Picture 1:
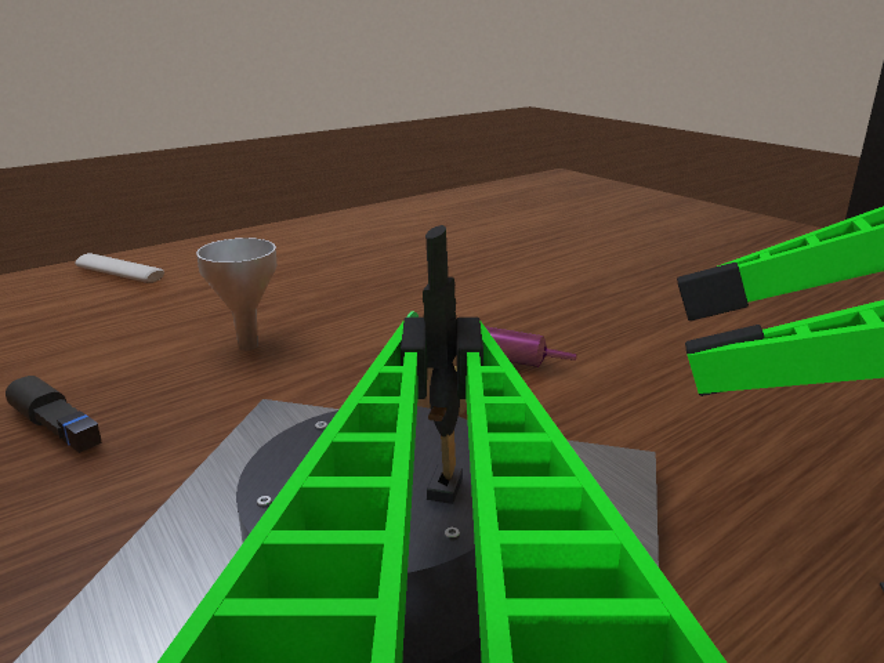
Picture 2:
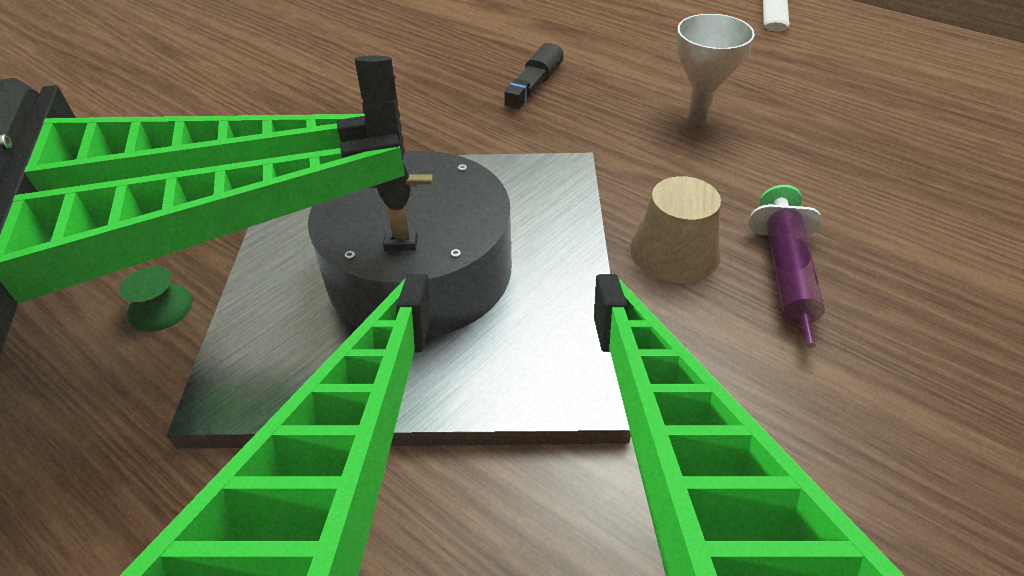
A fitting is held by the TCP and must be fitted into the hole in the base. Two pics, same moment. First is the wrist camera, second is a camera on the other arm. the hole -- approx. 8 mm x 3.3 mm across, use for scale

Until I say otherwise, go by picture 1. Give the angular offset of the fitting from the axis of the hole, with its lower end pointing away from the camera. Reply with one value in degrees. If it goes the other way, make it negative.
-1
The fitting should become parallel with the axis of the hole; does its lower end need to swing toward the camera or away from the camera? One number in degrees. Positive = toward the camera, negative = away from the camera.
-1
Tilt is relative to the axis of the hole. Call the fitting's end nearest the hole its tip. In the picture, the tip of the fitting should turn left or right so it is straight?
left
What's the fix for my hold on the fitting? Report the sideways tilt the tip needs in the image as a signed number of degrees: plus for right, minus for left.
-3°
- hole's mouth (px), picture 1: (445, 477)
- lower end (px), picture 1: (449, 476)
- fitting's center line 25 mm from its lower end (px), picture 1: (445, 402)
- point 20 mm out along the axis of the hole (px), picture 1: (445, 420)
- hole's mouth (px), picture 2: (399, 236)
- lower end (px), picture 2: (401, 238)
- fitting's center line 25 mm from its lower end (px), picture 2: (393, 186)
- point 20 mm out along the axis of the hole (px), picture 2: (392, 197)
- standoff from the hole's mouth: 0 mm
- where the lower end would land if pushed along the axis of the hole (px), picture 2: (401, 238)
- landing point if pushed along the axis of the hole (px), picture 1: (449, 476)
